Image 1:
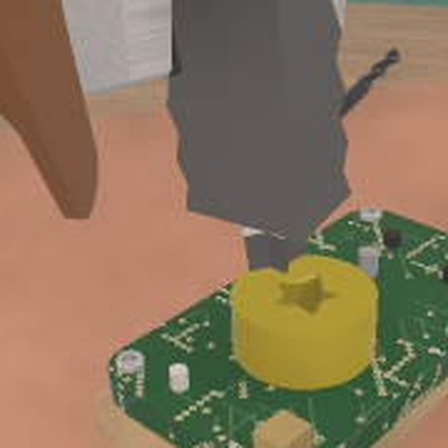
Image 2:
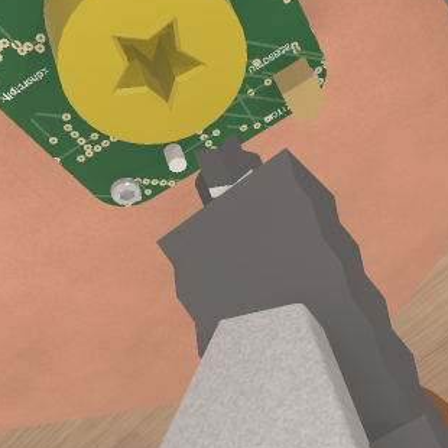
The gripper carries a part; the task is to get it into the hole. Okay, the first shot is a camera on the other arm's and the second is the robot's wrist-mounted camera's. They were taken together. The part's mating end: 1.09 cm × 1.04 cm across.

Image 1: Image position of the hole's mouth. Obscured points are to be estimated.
(304, 292)

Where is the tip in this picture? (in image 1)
(275, 257)

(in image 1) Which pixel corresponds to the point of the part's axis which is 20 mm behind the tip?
(262, 155)

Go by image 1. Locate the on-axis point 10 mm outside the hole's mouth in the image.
(304, 246)

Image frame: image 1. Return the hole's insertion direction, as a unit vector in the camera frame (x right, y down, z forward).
[-0.03, 0.84, 0.55]

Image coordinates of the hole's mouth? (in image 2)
(156, 66)

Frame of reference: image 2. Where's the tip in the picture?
(222, 160)

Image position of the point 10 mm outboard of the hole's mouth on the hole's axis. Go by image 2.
(172, 109)

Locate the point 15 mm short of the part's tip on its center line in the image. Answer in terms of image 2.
(256, 237)

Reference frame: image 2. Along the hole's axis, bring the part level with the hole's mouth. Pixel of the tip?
(200, 106)

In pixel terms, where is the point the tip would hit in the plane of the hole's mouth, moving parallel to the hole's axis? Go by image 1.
(276, 318)

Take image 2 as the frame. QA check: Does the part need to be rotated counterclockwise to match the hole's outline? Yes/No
No

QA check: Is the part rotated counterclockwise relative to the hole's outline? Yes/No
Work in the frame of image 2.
Yes

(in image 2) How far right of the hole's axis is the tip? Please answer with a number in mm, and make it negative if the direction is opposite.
4.1

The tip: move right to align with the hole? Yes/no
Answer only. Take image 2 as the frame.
no

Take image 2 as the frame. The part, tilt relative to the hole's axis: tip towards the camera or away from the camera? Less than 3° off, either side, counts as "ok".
towards

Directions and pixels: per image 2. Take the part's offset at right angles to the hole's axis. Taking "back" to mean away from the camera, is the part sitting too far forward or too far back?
too far back

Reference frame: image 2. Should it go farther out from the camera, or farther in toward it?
Farther in toward the camera, 9.2 mm.

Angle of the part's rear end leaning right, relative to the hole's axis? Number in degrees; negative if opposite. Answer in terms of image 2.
1

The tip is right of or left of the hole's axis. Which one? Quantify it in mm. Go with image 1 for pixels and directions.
5.1 mm left

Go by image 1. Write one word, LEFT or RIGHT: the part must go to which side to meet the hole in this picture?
RIGHT

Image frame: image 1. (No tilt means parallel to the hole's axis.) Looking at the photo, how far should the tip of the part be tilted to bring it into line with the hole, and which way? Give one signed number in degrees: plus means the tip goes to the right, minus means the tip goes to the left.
-5°

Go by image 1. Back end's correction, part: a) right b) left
a

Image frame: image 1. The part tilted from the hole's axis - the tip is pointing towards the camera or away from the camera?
away

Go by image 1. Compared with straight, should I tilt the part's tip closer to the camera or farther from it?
Closer to the camera.
